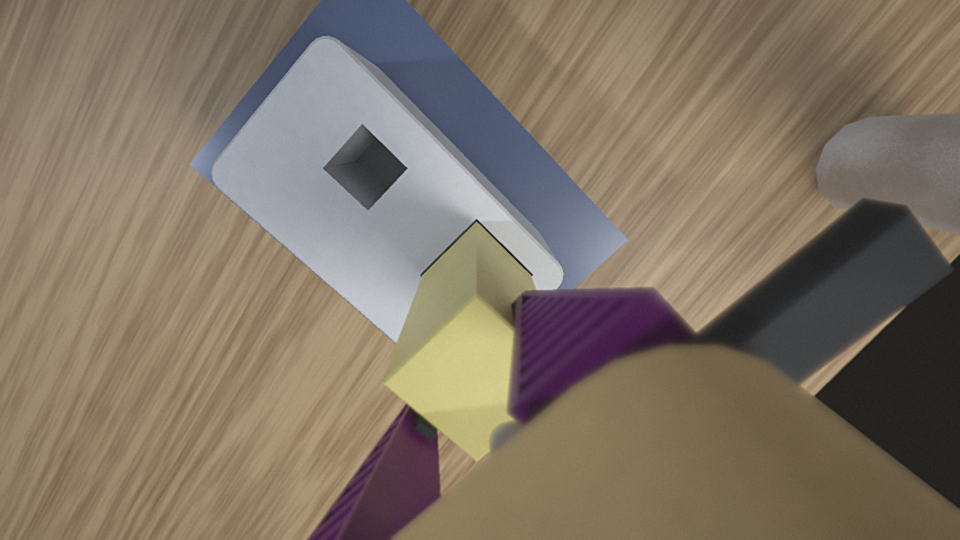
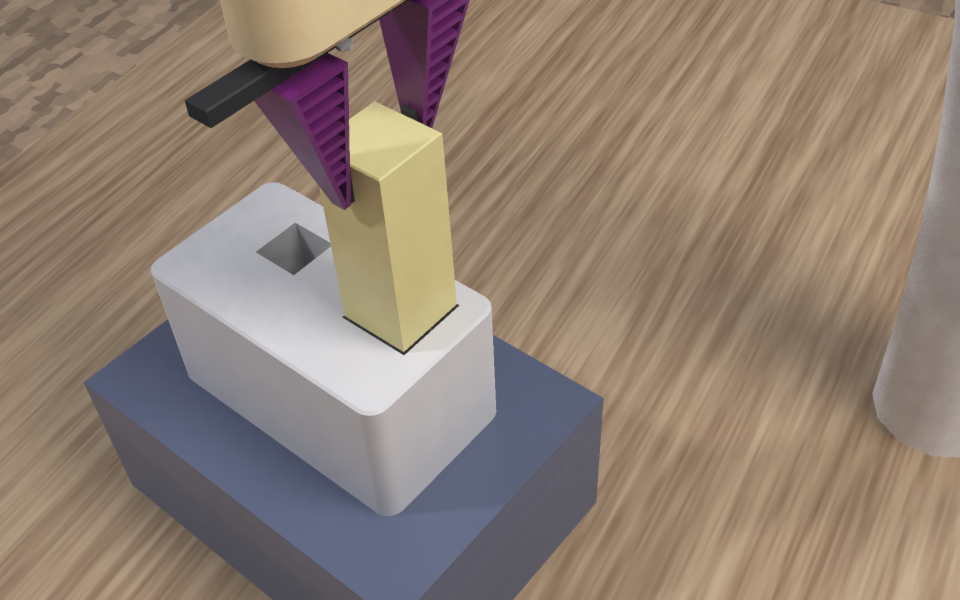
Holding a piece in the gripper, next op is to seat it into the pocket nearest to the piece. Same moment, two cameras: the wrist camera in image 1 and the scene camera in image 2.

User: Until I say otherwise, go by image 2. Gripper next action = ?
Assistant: It's lined up and straight, so push it straight in.
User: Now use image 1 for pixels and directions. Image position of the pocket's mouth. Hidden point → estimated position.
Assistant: [476, 274]
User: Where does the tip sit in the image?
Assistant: [476, 275]
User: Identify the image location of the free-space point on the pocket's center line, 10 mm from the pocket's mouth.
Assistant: [476, 282]
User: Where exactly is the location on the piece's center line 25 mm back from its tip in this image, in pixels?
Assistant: [476, 297]
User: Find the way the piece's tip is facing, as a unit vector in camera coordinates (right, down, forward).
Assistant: [0.00, -0.29, 0.96]
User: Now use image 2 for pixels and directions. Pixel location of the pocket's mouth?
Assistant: [400, 311]
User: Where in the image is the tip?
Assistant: [400, 310]
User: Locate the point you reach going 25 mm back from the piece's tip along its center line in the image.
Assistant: [394, 262]
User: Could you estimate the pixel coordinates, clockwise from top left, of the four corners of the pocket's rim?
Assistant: [341, 317], [398, 270], [459, 305], [404, 355]
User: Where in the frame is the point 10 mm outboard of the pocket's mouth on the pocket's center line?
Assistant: [398, 292]
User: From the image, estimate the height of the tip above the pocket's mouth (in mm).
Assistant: 0.2
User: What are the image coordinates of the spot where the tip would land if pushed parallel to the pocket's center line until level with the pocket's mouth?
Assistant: [400, 311]
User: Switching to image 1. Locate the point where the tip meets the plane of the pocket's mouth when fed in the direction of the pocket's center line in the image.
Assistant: [476, 274]
